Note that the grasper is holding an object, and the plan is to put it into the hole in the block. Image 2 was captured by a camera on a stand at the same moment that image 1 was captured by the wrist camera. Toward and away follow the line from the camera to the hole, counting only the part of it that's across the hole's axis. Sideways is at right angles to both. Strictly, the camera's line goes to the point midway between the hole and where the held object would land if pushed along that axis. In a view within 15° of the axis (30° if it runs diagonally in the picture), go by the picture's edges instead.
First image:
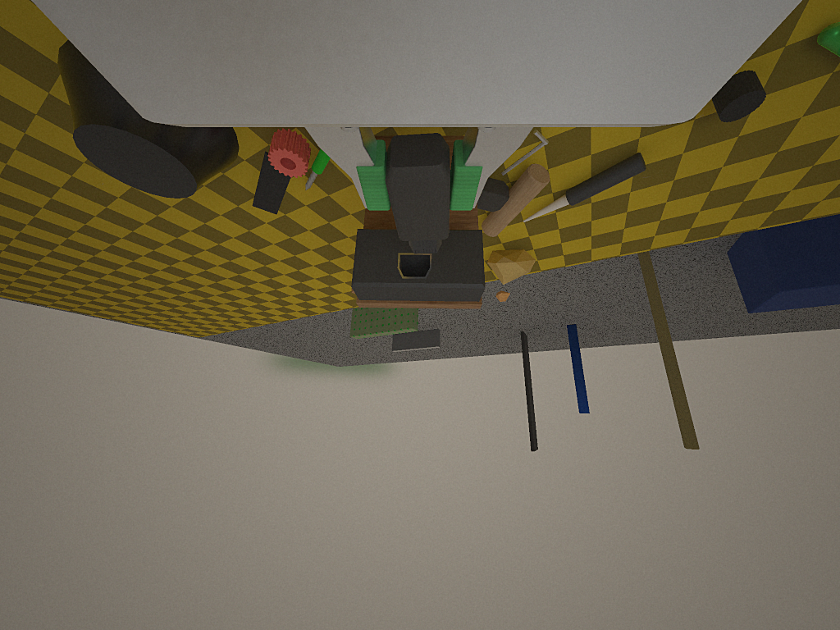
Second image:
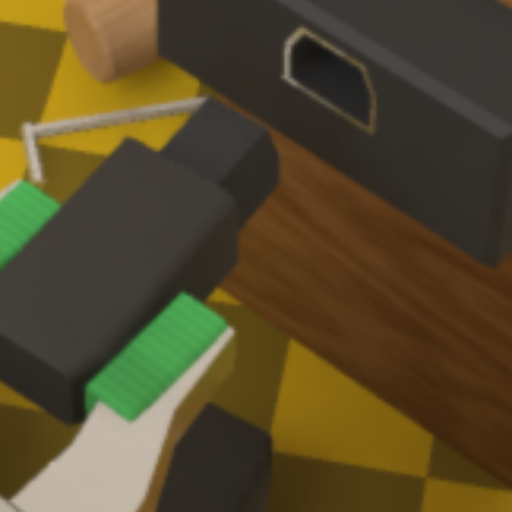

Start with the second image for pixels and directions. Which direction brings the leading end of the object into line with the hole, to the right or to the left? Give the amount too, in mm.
right, 4 mm

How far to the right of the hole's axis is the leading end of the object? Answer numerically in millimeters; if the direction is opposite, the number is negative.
-4
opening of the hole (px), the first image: (414, 265)
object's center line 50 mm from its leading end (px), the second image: (55, 342)
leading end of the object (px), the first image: (425, 242)
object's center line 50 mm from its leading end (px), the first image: (418, 166)
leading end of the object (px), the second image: (238, 136)
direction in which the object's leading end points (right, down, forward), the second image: [0.56, -0.55, 0.62]
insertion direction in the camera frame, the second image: [0.60, -0.51, 0.62]
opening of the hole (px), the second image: (330, 76)
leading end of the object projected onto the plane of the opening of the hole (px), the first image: (425, 258)
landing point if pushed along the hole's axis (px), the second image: (300, 75)

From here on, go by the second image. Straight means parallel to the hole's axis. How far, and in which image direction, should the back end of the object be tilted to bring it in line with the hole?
3° to the left
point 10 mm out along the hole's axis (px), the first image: (413, 257)
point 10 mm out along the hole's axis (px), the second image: (295, 112)

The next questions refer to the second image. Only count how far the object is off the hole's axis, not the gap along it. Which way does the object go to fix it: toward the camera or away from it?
Toward the camera, 7 mm.
